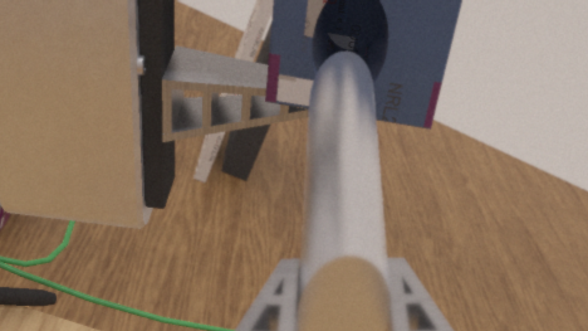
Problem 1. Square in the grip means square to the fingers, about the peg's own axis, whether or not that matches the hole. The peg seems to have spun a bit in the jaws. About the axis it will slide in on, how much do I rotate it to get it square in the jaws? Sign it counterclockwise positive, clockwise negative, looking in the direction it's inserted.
7°

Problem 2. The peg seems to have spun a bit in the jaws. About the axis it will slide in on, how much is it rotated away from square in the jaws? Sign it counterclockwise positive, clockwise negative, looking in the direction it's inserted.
-7°

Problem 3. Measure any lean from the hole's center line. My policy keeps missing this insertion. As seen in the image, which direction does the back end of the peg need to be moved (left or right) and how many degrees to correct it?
Left, 3 degrees

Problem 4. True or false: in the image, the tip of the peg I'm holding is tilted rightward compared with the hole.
False

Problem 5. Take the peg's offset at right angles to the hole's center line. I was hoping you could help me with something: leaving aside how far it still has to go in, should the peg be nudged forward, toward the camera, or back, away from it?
forward

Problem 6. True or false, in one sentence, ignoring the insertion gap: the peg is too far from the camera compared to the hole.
True, it is too far from the camera.
